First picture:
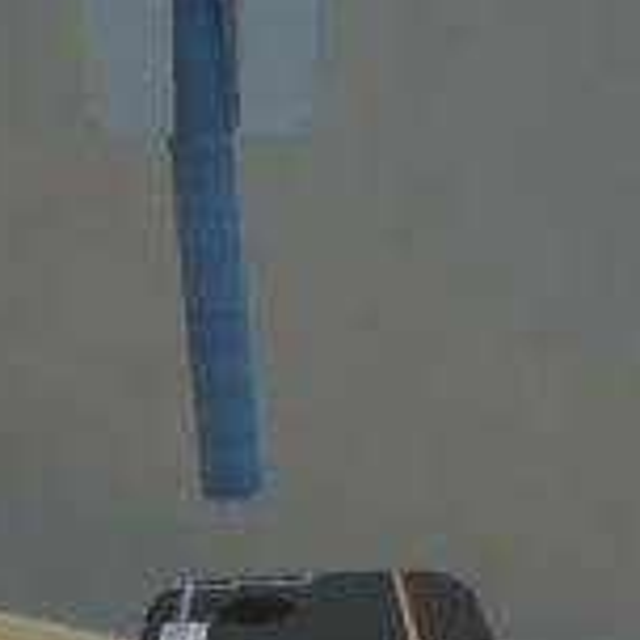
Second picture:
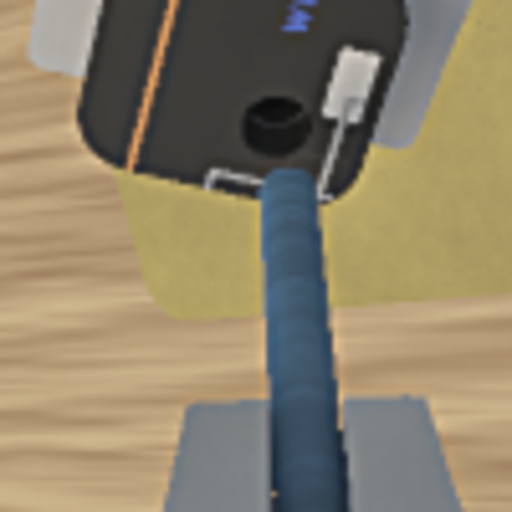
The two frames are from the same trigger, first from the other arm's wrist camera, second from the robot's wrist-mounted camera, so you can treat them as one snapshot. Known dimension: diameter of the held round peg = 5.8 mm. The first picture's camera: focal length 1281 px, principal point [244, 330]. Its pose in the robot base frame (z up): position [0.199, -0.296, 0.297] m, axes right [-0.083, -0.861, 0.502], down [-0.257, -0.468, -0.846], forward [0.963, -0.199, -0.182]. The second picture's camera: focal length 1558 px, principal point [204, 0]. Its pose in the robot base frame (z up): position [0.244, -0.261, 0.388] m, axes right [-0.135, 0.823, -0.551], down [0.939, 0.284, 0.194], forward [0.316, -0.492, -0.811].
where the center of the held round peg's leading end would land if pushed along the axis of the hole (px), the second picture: [286, 135]
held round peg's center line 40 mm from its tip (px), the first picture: [192, 50]
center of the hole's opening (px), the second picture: [276, 127]
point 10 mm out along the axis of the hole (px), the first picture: [247, 504]
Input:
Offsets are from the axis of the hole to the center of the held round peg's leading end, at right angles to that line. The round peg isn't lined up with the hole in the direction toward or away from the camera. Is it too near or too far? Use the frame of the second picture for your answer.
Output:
Too far
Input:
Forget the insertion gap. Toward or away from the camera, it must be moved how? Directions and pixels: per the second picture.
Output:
Toward the camera
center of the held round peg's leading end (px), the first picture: [233, 493]
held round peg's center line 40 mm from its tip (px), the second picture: [310, 493]
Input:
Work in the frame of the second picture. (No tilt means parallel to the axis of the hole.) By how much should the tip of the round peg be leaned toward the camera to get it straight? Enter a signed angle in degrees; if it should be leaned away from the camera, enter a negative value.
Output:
-2°
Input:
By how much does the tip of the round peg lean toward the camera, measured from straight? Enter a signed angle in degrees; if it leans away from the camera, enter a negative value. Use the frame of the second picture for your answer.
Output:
2°
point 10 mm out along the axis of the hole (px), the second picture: [278, 178]
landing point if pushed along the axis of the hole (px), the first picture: [240, 607]
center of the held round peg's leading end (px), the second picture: [288, 191]
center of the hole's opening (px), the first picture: [253, 609]
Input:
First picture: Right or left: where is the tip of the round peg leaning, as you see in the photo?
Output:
right
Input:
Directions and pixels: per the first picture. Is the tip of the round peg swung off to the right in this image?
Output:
Yes.
